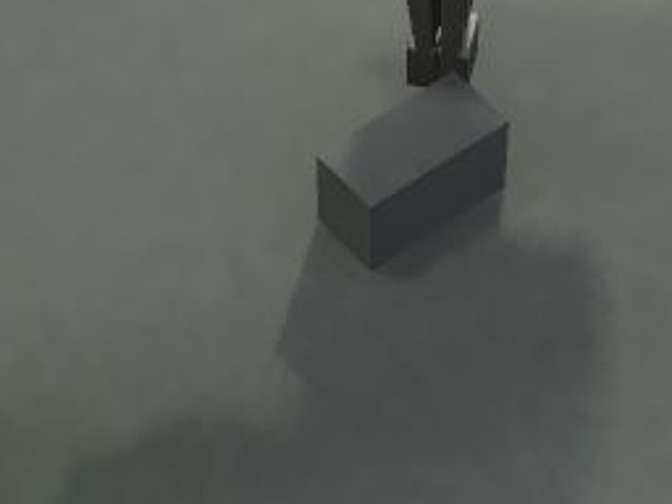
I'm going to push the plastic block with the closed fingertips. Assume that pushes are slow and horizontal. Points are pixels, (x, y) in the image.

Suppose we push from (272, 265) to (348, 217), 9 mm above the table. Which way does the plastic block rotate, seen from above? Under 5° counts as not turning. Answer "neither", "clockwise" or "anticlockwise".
neither
